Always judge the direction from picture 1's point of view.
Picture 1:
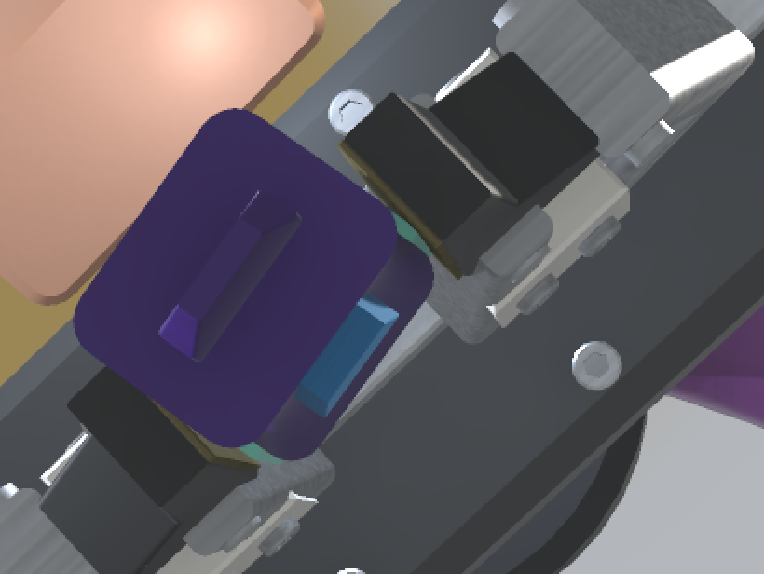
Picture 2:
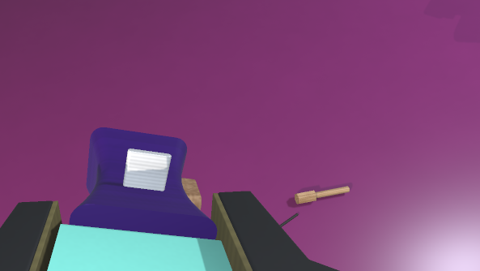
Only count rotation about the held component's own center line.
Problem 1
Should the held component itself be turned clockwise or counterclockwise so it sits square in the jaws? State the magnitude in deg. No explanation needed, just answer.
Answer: clockwise, 11 degrees
